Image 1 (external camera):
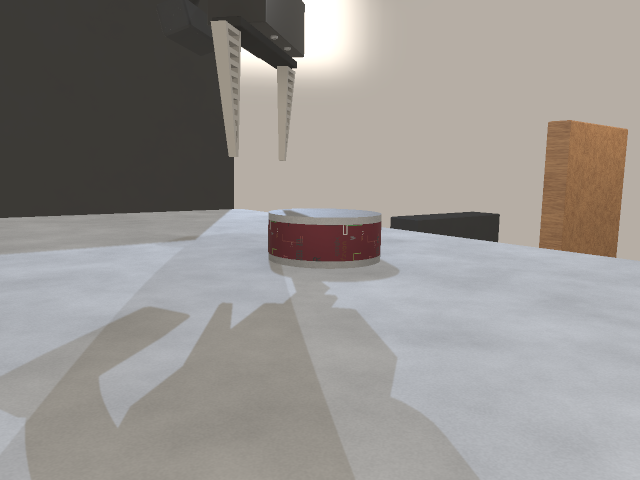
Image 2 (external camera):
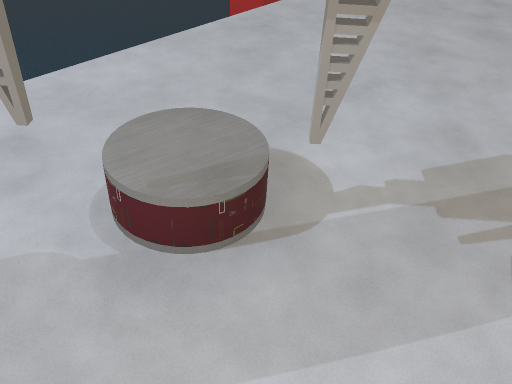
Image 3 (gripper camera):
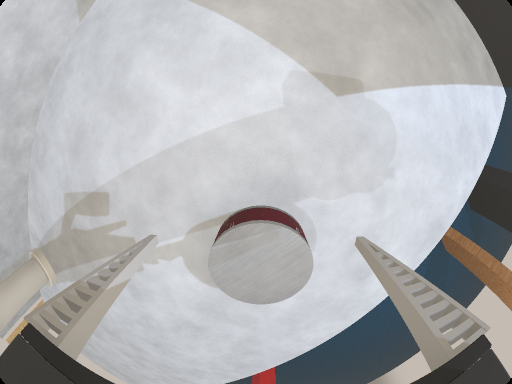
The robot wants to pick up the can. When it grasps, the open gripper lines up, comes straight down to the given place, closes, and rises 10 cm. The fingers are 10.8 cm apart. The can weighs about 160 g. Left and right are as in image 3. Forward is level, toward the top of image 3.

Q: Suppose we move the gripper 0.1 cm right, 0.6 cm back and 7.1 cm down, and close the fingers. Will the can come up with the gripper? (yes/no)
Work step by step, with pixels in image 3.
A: Open fingertips: (196, 205) and (320, 205)
Their height above the table: 0.3 cm
Way in: clear.
The fingers overlap it by 3.2 cm from their tips.
They only catch its edge, so the first finger pushes it aside.
Answer: no

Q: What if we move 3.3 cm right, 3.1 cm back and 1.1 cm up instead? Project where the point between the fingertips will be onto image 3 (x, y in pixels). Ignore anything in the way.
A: (314, 300)
